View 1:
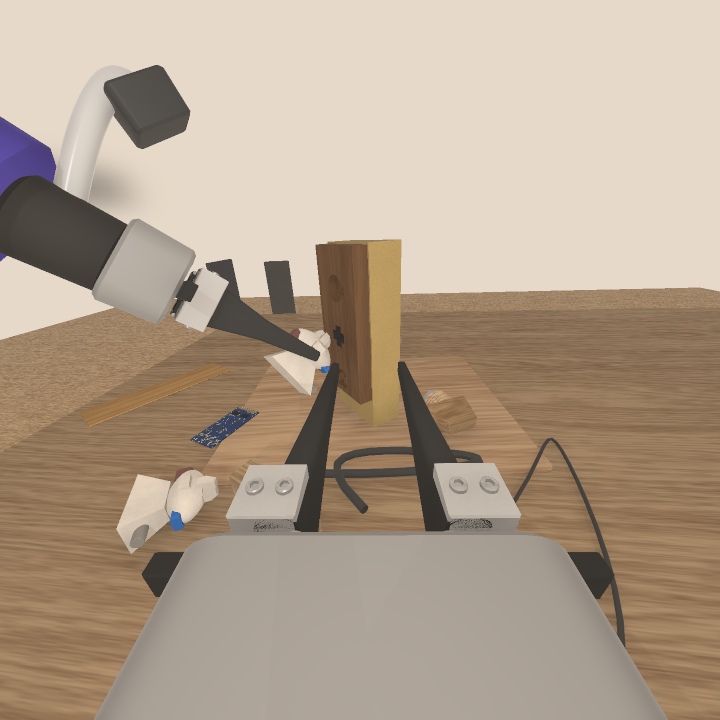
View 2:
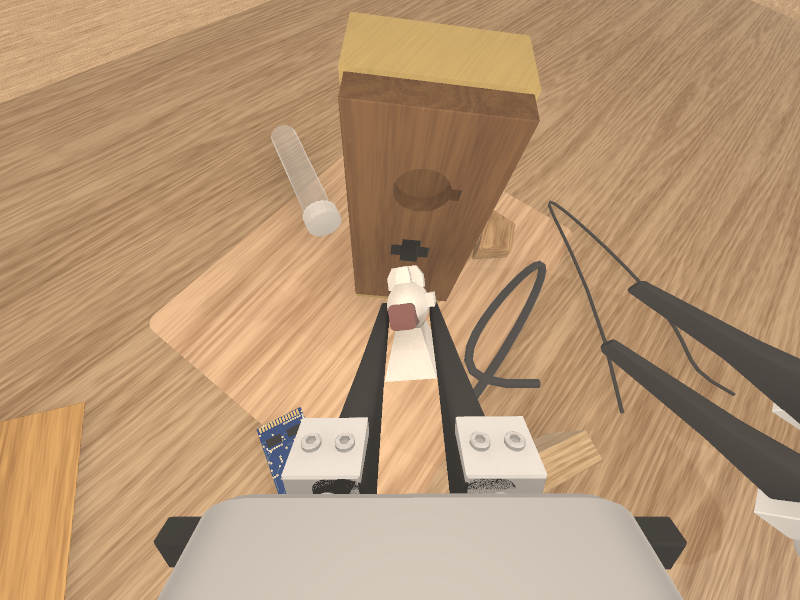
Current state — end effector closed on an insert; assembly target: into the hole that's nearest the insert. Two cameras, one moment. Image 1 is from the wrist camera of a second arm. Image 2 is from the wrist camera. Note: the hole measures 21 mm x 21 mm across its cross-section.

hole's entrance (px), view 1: [338, 336]
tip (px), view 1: [325, 335]
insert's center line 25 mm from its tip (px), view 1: [308, 353]
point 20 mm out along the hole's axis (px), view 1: [319, 341]
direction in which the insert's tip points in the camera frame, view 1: [0.58, -0.71, 0.40]
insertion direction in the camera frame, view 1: [0.84, -0.26, 0.48]
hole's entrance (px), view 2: [409, 251]
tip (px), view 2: [404, 267]
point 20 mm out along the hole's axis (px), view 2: [408, 283]
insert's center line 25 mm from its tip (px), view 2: [410, 313]
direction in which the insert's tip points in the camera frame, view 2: [-0.13, -0.99, -0.06]
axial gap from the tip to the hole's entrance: 12 mm
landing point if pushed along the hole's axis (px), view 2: [405, 247]
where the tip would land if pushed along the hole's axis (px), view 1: [336, 332]
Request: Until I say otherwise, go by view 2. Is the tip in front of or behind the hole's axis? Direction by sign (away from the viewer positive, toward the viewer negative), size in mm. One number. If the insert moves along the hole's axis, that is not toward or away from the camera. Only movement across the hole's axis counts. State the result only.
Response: -4
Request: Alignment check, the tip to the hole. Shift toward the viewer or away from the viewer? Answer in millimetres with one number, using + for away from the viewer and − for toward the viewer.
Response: 4
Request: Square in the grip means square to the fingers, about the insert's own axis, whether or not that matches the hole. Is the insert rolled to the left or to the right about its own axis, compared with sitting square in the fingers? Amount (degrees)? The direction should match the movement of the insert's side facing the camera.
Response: 9.6° left
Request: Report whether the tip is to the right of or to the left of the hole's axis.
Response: left
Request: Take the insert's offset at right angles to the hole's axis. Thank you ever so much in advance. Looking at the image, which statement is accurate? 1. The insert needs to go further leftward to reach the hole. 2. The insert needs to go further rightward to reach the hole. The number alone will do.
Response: 2
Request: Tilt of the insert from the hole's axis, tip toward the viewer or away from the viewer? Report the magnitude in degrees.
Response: 28.5° toward
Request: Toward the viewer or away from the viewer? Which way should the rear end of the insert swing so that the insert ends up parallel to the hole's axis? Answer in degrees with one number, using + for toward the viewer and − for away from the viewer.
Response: 28.5
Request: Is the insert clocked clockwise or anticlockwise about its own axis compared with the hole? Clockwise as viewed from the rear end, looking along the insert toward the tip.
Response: anticlockwise
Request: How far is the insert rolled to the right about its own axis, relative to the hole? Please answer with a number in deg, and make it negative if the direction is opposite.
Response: -17.3
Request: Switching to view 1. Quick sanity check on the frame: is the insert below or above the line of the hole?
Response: Above
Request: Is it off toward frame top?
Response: Yes
